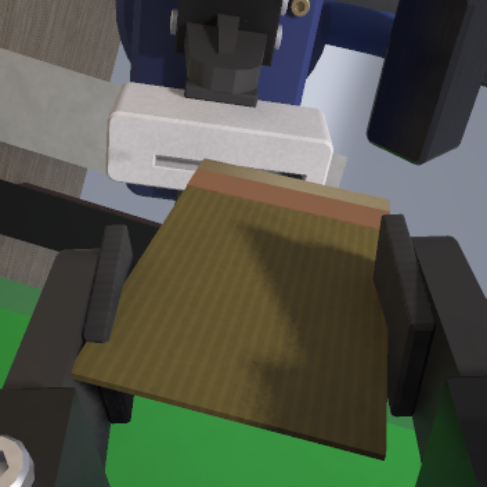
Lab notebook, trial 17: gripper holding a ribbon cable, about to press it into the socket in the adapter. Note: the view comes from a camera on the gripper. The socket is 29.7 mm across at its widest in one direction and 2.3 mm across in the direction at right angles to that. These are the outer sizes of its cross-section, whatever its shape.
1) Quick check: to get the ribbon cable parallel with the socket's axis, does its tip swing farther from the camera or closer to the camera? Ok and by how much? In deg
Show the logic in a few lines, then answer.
If it were straight, the ribbon cable would be seen about 28° from end-on
It's seen about 24° from end-on
Its rear end leans 28 - 24 = 4° closer to the camera, so its tip points farther from the camera
=> closer, 4°
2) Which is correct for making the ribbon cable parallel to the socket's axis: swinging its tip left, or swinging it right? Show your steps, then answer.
Tip at [295, 181]
50 mm back along its center line: [224, 408]
If it were straight, that would be at [333, 445]
The difference has a component of 106.8 px left
At about 11.27 px/mm, that's 106.8 / 11.27 = 9.5 mm
Its rear end leans asin(9.5 / 50) = 11° that way, so its tip points right
=> left
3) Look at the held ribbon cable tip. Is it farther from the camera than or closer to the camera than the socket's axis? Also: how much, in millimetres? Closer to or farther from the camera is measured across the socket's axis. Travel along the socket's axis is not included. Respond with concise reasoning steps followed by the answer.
Tip at [295, 181], socket at [230, 171]
Gap along the axis ≈ 28.3 mm
Pushed straight in, it lands at [284, 109]
Its miss has a component of 58.2 px closer to the camera
Scale that way ≈ 4.88 px/mm
Offset = 58.2 / 4.88 = 11.9 mm
=> closer, 11.9 mm
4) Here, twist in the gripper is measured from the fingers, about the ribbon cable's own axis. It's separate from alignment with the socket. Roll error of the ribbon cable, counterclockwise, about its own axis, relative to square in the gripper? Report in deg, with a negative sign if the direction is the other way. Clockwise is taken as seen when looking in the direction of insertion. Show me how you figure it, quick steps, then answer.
Across its tip, its midline runs from [204, 161] to [388, 202]
Square in the fingers, that would run from [203, 178] to [391, 185]
So it's rolled about 11° clockwise
=> -11
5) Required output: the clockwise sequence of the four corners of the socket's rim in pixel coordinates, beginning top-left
[155, 155], [305, 176], [303, 186], [154, 166]
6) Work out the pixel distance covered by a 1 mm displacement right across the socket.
5.1
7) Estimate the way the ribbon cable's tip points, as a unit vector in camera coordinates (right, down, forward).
[0.21, -0.53, 0.82]
